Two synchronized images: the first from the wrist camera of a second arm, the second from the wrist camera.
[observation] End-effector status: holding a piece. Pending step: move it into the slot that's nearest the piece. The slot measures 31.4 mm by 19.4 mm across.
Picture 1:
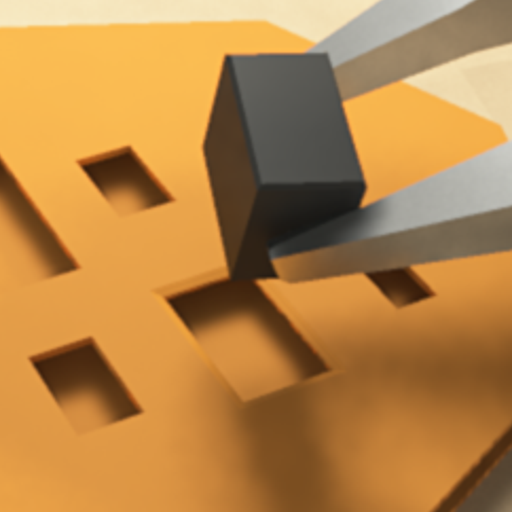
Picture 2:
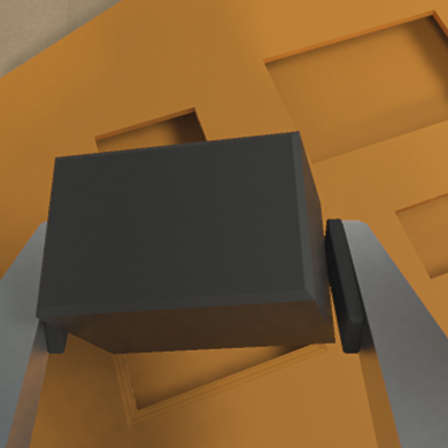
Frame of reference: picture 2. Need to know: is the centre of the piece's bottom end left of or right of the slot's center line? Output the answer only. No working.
right
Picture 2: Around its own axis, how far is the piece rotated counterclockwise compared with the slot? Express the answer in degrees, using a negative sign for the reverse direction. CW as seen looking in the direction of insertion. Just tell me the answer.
-18.7
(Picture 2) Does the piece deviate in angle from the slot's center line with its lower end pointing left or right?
right
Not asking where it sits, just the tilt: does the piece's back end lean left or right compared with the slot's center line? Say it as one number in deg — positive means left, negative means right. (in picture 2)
13.1
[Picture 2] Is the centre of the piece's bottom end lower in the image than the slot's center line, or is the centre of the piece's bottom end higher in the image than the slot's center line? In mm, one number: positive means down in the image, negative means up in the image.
1.8
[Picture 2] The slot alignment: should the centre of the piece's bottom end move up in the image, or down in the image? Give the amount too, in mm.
up, 1.8 mm
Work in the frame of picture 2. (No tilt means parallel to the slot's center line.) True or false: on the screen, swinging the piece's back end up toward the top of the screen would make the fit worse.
False
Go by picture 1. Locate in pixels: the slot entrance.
(245, 329)
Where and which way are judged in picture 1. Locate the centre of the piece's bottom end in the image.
(264, 213)
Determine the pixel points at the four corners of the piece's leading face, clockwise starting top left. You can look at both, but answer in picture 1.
(206, 153), (293, 151), (326, 276), (232, 279)
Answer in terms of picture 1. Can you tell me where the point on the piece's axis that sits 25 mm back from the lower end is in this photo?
(292, 123)
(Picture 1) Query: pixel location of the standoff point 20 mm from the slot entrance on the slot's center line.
(253, 250)
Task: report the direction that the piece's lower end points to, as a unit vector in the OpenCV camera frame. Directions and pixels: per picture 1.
[-0.09, 0.63, 0.77]
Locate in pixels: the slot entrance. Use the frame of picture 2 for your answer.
(208, 317)
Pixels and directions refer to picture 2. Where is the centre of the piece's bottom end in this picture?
(220, 278)
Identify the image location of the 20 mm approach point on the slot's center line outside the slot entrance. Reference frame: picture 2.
(208, 281)
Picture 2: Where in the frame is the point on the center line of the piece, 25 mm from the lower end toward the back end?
(174, 224)
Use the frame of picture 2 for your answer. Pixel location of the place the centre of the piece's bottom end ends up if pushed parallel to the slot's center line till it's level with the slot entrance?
(218, 328)
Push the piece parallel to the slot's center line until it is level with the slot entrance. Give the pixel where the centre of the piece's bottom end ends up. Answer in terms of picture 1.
(252, 321)
